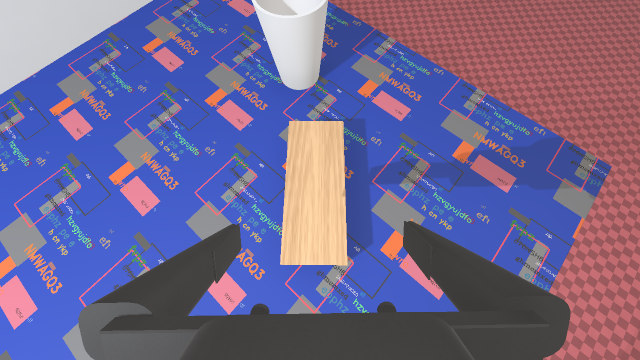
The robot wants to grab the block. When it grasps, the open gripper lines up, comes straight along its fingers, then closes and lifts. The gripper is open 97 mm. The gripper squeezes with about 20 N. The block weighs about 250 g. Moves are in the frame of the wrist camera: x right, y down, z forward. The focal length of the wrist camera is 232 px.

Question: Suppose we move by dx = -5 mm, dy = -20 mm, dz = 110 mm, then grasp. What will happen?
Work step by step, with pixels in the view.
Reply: Open fingertips: (271, 193) and (361, 191)
Their height above the table: 37 mm
Way in: clear.
The fingers overlap it by 10 mm from their tips.
Width at the pads: 63 mm
Once gripped, the pads press on it head-on.
Weight: about 250 g
Center of mass: (315, 190)
The pads can hold that.
Answer: It's held firmly, and lifts cleanly.
